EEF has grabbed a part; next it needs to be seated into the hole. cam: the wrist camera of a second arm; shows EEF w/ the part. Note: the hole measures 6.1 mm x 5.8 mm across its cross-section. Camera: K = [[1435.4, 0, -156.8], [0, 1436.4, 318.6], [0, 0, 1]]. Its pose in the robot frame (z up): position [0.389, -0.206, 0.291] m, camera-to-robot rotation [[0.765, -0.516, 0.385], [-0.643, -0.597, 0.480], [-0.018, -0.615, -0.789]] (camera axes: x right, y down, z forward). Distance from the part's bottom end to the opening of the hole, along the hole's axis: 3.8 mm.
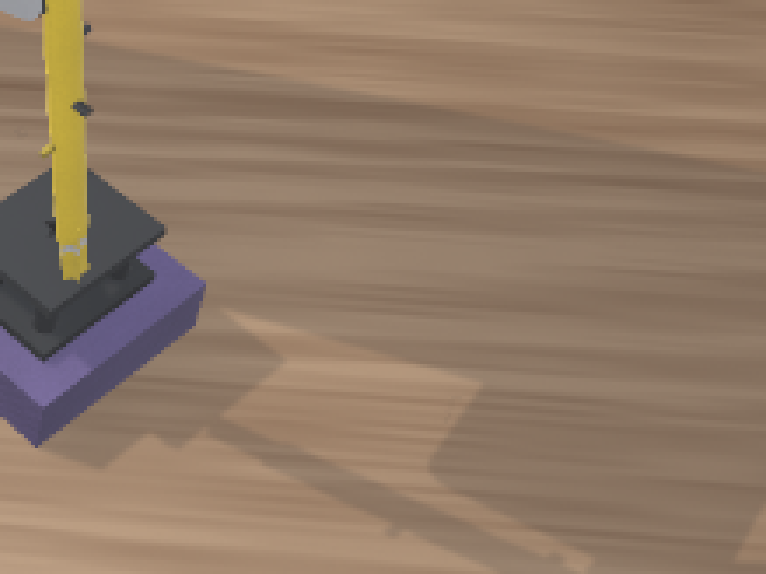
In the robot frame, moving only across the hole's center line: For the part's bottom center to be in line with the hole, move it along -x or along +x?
+x
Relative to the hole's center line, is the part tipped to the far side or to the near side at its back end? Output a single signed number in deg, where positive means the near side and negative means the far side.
8
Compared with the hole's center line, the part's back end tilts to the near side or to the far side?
Near side
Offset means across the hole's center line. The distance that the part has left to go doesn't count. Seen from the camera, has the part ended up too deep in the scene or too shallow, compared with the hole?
Too shallow
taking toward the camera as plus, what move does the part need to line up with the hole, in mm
-13.7 mm
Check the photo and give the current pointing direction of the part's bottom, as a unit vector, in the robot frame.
[0.17, -0.01, -0.98]
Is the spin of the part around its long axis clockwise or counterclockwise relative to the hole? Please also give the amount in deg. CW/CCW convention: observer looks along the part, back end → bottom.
Hard to tell from this view: probably between 7° clockwise and 34° counterclockwise. I'd look again from closer, or from another side.
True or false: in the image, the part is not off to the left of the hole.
True
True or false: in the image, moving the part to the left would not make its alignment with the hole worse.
True
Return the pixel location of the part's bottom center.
(73, 271)
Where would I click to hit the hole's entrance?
(61, 228)
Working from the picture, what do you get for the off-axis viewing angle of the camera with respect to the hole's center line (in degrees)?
42
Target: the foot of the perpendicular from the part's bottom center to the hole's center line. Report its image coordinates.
(63, 215)
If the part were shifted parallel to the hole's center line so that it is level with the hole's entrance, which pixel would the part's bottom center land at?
(71, 284)
